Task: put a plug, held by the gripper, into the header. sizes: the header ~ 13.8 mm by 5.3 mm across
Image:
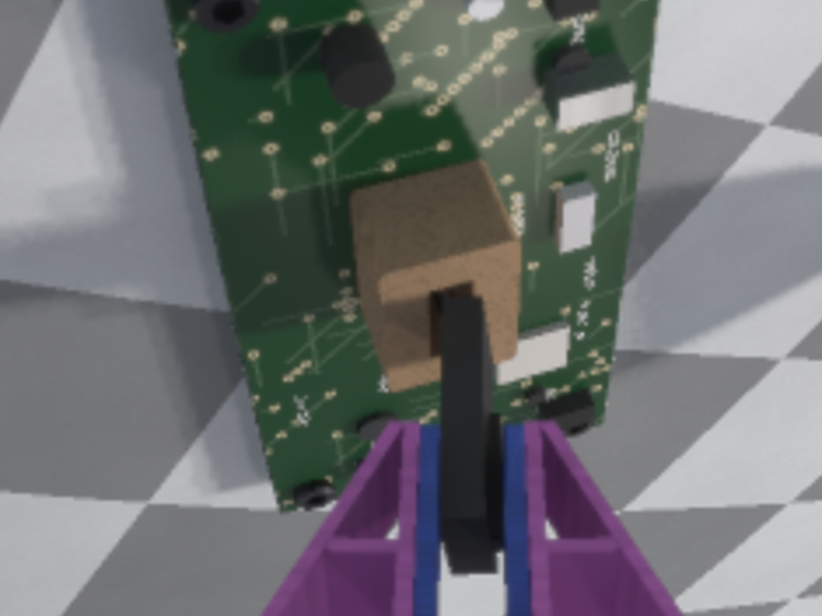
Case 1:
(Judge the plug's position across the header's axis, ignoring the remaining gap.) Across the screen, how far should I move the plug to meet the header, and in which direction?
1 mm to the left
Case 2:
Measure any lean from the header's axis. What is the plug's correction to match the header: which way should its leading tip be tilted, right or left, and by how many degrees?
Left, 18 degrees
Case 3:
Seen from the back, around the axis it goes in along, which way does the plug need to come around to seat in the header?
Clockwise
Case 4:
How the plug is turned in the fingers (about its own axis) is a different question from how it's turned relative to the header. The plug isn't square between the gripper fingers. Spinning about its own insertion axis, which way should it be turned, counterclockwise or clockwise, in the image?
clockwise
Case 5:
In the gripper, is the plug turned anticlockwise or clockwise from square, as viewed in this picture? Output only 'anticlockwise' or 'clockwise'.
anticlockwise
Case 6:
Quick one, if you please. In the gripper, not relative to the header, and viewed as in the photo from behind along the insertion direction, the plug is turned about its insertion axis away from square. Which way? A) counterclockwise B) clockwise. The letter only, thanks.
A
